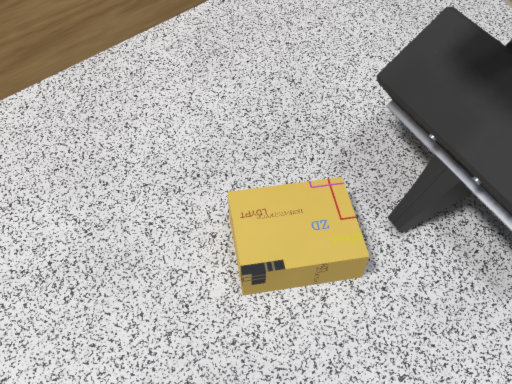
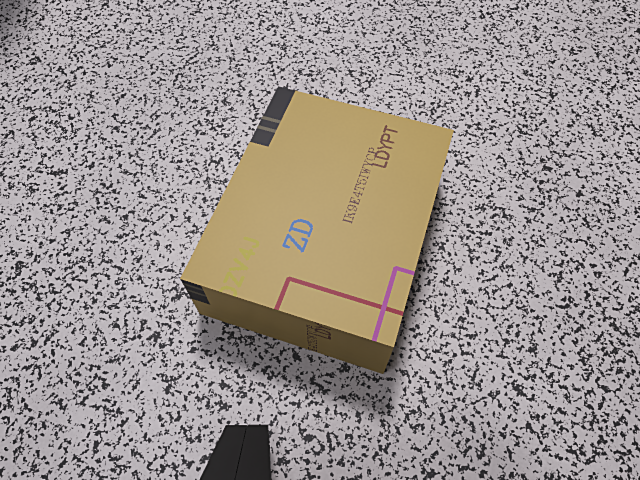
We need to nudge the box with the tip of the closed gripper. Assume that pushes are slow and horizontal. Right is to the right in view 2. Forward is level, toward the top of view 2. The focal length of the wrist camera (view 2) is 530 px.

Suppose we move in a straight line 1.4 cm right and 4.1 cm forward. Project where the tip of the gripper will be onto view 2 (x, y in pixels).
(307, 282)

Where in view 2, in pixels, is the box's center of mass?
(327, 221)

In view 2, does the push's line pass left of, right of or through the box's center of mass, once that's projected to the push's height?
Through it

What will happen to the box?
It slides along with almost no turn.
